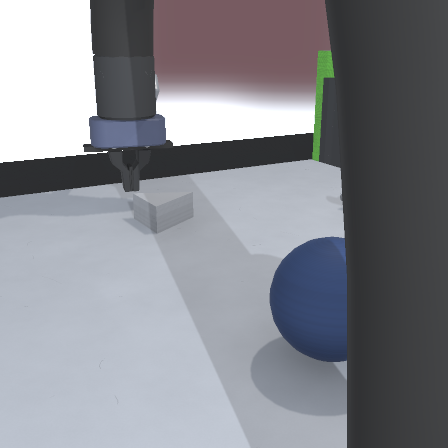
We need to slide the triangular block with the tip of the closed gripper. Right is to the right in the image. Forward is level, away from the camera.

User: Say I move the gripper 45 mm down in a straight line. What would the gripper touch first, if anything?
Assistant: The table
